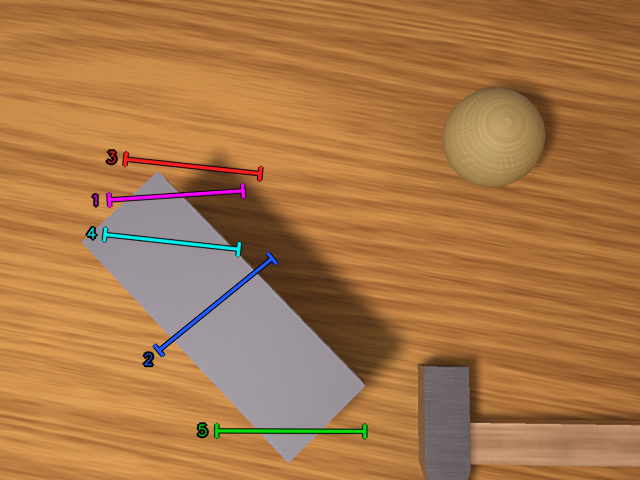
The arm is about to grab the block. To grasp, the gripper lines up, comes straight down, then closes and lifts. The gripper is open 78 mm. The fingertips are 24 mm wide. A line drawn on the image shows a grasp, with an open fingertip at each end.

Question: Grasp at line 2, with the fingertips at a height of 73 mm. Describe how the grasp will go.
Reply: It's held firmly, and lifts cleanly.
